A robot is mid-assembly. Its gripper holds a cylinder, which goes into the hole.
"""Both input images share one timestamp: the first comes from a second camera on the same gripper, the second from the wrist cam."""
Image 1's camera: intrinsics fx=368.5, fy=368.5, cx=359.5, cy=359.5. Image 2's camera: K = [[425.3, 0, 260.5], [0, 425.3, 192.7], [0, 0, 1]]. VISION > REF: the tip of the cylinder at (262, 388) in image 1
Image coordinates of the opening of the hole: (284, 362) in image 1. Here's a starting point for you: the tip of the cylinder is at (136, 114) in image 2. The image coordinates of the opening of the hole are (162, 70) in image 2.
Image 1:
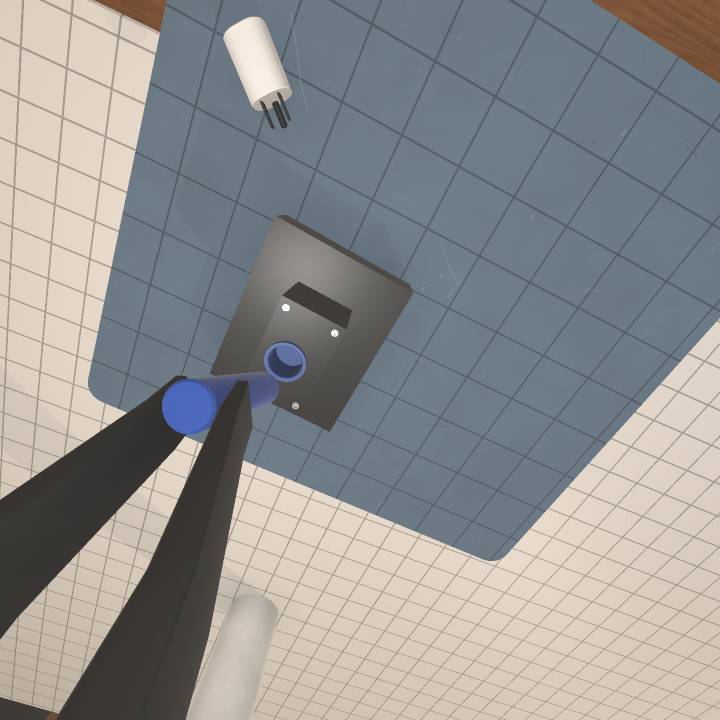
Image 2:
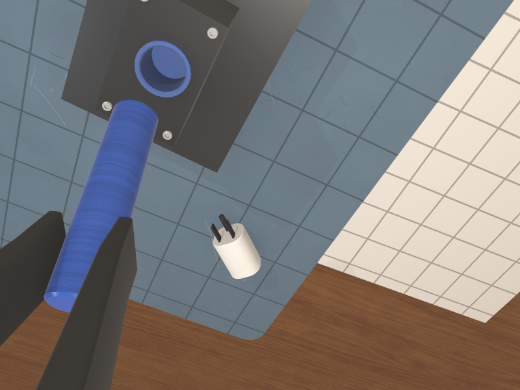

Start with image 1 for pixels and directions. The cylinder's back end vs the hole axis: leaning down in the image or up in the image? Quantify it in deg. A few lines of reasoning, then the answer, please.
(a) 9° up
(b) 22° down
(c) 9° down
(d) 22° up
Tip at (262, 388)
50 mm back along its center line: (225, 397)
If it were straight, that would be at (226, 442)
The difference has a component of 40.6 px up in the image
At about 2.16 px/mm, that's 40.6 / 2.16 = 18.8 mm
Its back end leans asin(18.8 / 50) = 22° that way, so its tip points down in the image
Final answer: d
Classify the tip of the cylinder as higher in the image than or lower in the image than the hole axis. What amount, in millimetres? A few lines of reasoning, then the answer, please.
Tip at (262, 388), hole at (284, 362)
Gap along the axis ≈ 45.8 mm
Pushed straight in, it lands at (283, 357)
Its miss has a component of 5.6 px up in the image
Scale that way ≈ 1.42 px/mm
Offset = 5.6 / 1.42 = 3.9 mm
Final answer: 3.9 mm higher
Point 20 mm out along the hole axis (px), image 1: (276, 375)
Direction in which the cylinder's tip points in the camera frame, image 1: [0.04, 0.00, 1.00]
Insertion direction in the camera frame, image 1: [0.05, -0.37, 0.93]
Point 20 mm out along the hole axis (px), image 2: (151, 83)
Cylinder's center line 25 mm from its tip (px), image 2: (120, 162)
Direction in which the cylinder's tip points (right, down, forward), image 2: [0.07, -0.82, 0.56]
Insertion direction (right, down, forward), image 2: [0.06, -0.55, 0.83]
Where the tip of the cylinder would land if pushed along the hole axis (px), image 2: (164, 78)
